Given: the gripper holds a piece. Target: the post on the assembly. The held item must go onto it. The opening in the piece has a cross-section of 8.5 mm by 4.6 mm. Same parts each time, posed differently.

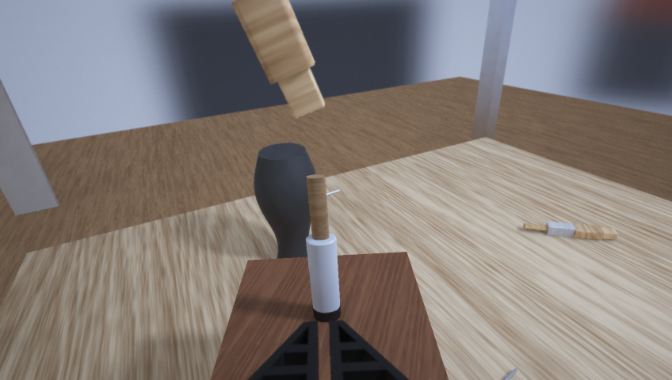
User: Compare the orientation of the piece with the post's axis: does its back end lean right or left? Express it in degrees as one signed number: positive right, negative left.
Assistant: -20
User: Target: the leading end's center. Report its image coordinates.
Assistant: (310, 110)
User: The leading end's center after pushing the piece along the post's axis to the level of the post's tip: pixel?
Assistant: (315, 176)

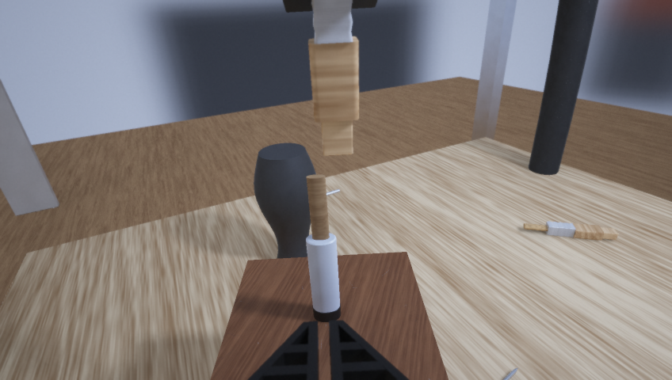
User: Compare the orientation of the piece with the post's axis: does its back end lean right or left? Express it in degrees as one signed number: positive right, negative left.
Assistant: 0
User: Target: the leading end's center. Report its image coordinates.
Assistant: (337, 151)
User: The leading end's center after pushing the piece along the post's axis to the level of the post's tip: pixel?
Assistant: (338, 172)

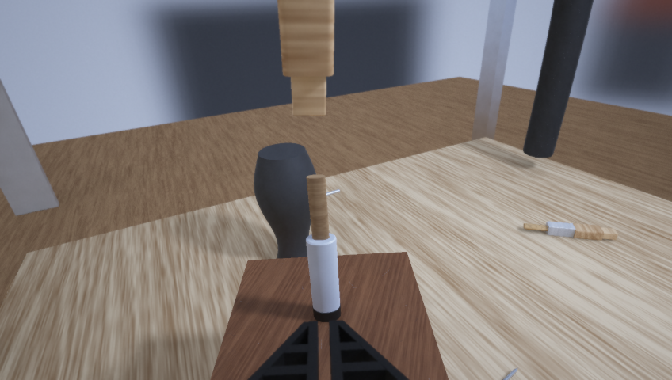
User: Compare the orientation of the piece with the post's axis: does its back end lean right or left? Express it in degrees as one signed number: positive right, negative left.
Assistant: 3
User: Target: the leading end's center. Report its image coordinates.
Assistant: (309, 110)
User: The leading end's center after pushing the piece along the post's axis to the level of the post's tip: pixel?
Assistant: (315, 179)

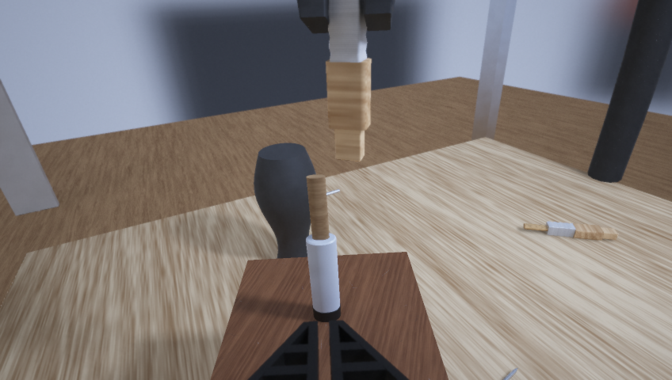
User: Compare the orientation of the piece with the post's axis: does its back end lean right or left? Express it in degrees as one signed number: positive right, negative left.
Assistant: 1
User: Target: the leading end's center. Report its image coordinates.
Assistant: (350, 157)
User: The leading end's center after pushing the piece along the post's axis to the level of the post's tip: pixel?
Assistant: (350, 157)

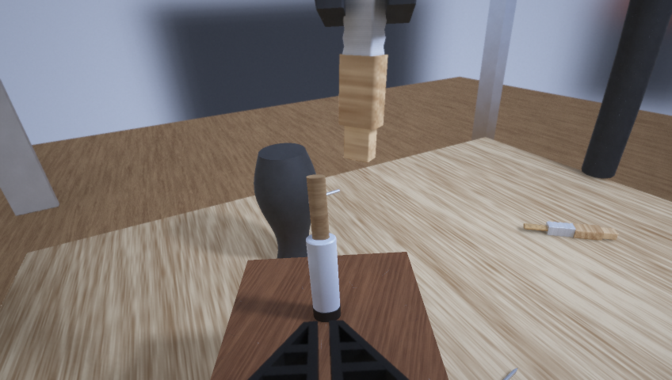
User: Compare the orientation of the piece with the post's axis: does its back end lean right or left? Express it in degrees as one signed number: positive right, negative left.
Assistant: 3
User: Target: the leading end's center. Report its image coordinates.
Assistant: (359, 158)
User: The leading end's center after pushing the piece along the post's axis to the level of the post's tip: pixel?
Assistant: (359, 163)

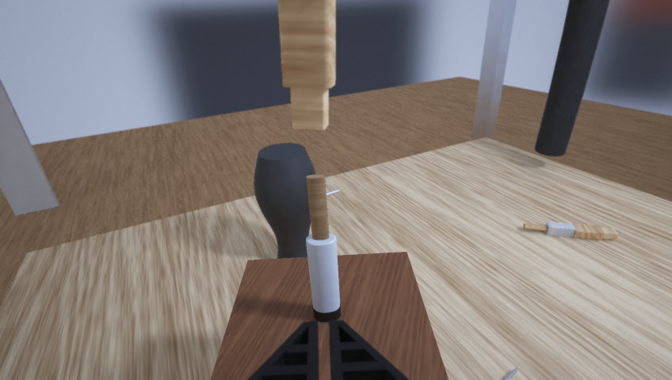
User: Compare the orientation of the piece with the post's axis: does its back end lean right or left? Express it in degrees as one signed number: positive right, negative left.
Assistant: 3
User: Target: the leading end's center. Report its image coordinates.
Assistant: (310, 127)
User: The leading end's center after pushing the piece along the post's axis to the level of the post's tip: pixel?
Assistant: (315, 183)

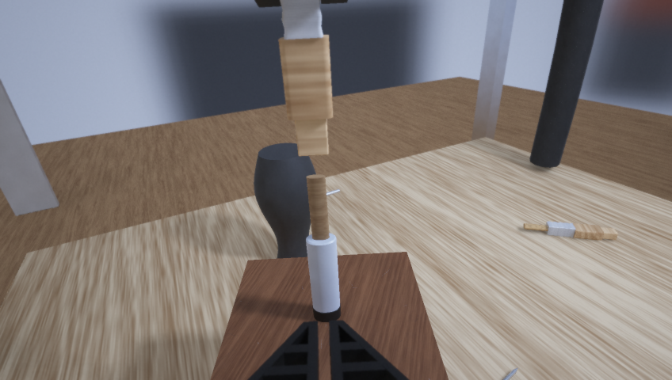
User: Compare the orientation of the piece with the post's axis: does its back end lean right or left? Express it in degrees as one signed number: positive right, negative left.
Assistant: 0
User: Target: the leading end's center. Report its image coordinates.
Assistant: (313, 152)
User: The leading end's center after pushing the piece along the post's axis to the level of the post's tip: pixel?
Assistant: (315, 176)

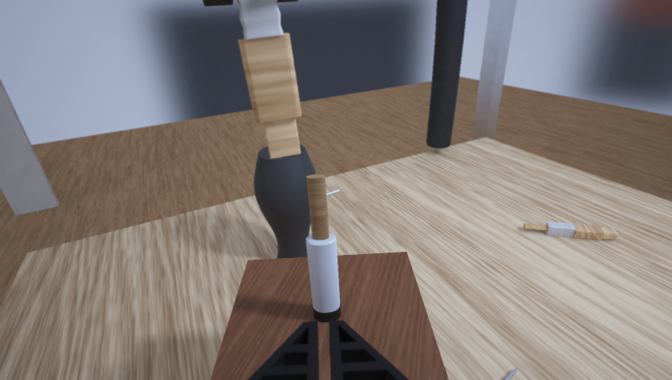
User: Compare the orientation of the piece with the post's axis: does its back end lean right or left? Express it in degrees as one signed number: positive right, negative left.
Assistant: -3
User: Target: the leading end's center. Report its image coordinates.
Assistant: (284, 153)
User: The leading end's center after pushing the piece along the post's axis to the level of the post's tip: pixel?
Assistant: (288, 180)
